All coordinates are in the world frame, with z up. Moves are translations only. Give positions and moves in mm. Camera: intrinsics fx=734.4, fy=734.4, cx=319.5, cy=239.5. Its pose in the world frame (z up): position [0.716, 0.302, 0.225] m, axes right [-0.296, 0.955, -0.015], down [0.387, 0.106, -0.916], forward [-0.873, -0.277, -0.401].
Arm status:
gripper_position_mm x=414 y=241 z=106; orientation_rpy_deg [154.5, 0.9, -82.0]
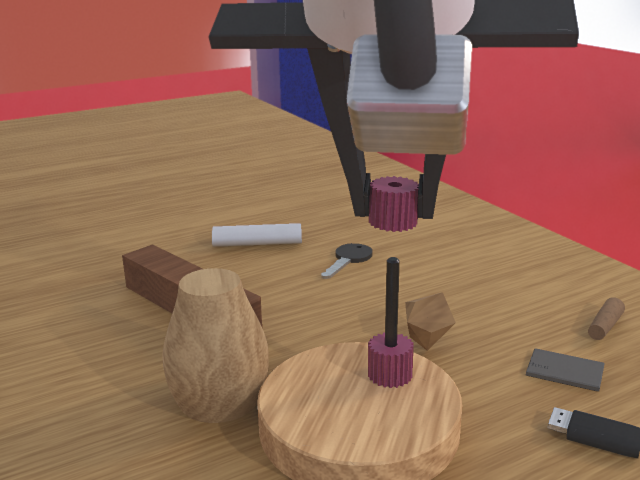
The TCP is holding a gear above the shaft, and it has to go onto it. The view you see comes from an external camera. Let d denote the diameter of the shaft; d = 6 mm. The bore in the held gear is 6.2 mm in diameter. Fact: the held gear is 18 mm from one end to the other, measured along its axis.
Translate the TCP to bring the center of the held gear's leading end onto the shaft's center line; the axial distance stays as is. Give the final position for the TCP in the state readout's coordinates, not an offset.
x=414 y=242 z=106
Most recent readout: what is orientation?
[154.5, 0.9, -82.0]
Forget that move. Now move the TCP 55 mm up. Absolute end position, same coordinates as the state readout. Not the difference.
x=414 y=241 z=161
